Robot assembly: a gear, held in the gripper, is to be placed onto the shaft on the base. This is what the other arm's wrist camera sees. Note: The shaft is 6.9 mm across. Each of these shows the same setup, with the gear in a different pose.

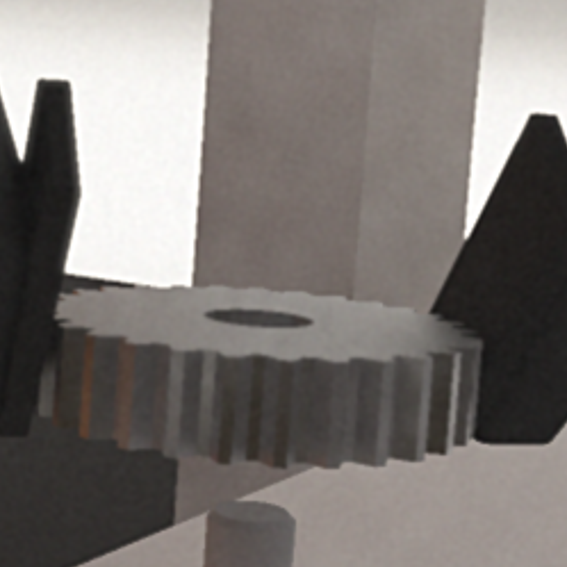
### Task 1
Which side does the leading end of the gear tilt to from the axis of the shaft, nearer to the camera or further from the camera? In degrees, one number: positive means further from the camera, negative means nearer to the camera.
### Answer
0
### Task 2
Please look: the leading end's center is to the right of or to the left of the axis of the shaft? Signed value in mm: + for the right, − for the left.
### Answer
-0.6
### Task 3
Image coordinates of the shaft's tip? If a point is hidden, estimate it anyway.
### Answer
(252, 511)
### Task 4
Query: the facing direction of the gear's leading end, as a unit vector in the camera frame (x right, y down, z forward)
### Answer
[-0.07, 0.99, 0.09]

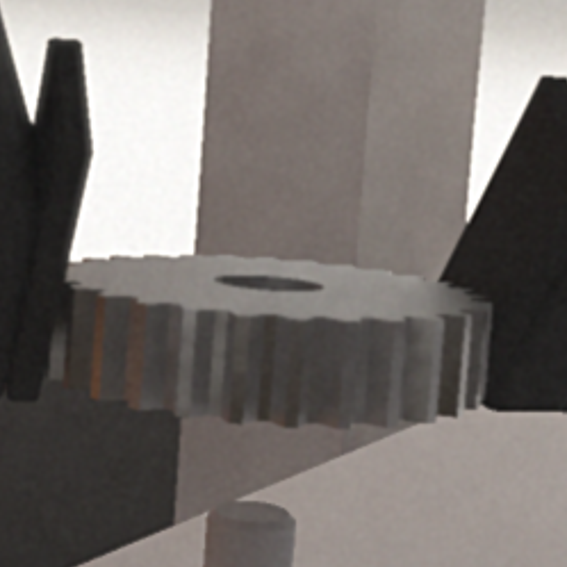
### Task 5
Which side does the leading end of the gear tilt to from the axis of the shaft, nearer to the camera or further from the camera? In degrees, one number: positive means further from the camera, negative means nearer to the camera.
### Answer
0
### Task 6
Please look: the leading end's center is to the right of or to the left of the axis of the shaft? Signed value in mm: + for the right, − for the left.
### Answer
0.0
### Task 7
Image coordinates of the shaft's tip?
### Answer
(252, 511)
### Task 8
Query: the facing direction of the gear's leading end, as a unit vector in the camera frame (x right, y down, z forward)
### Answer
[-0.07, 0.99, 0.09]

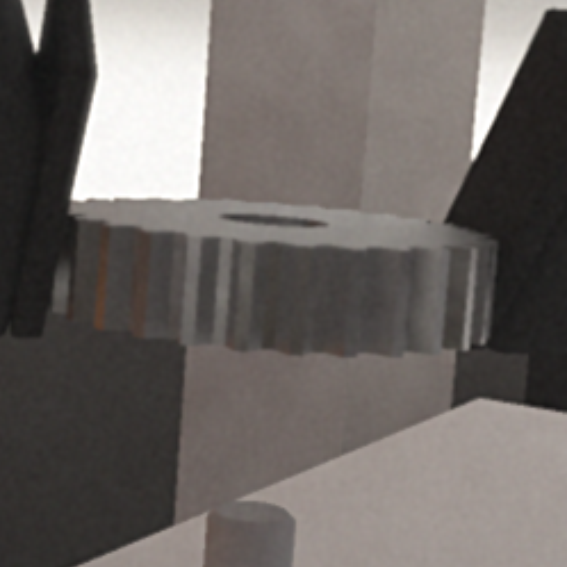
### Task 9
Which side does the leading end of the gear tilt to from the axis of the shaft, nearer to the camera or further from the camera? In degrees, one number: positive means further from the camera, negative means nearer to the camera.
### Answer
0
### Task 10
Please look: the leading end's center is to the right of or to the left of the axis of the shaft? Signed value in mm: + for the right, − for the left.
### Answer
0.0
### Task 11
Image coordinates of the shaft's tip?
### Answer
(252, 511)
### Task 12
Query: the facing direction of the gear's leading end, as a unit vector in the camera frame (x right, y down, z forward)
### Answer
[-0.07, 0.99, 0.09]

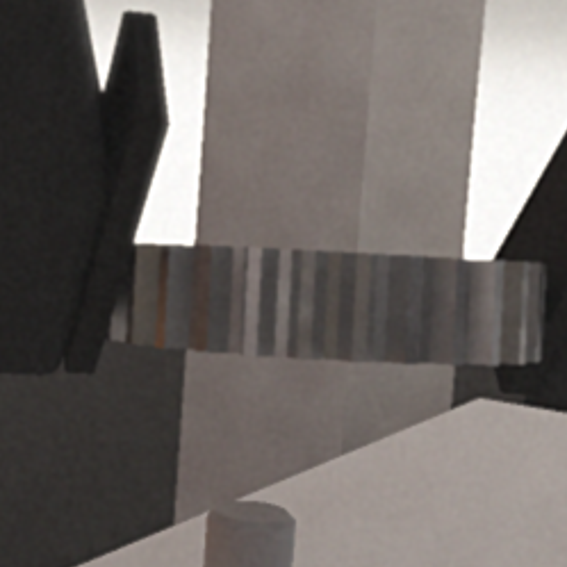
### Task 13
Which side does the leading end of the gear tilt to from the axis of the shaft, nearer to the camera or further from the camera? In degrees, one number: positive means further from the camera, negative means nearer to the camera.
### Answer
-7
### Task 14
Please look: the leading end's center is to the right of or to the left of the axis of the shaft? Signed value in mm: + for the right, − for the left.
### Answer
4.1
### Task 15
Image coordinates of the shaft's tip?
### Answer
(252, 511)
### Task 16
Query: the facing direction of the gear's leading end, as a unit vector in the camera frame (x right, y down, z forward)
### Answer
[-0.05, 1.00, -0.03]
